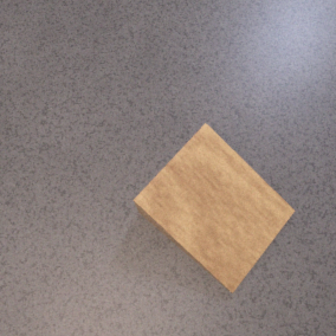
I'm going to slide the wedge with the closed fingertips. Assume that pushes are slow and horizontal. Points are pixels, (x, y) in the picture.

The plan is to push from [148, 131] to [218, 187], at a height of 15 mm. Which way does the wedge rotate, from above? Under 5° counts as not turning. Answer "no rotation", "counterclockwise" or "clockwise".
clockwise

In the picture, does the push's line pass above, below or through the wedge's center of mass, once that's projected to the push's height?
Above it

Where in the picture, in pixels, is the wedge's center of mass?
[205, 198]
